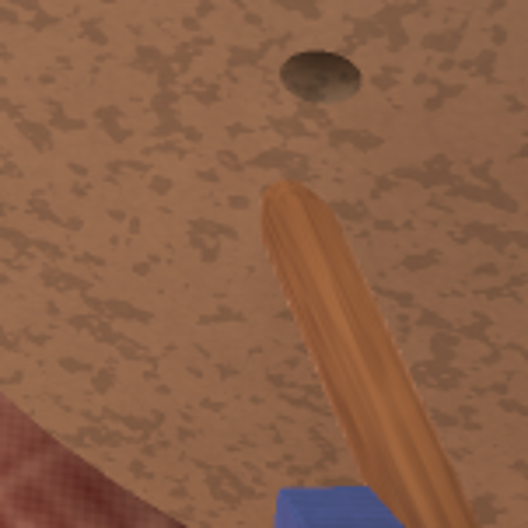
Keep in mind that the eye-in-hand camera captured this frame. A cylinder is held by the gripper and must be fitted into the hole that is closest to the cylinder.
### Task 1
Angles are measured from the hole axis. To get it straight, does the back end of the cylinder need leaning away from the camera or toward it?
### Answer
Away from the camera
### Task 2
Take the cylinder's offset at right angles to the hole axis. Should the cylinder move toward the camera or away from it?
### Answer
toward
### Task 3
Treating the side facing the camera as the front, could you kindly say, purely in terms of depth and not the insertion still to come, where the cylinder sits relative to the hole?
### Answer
Behind it
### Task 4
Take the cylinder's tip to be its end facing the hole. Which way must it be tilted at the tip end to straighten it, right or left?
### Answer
right
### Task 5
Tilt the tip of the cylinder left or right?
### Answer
Right
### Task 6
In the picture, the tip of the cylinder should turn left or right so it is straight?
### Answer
right
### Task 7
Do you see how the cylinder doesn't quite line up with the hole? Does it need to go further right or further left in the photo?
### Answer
It needs to go further right.
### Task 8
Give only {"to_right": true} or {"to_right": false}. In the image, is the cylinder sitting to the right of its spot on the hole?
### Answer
{"to_right": false}
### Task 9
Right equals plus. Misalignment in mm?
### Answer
-0.8 mm
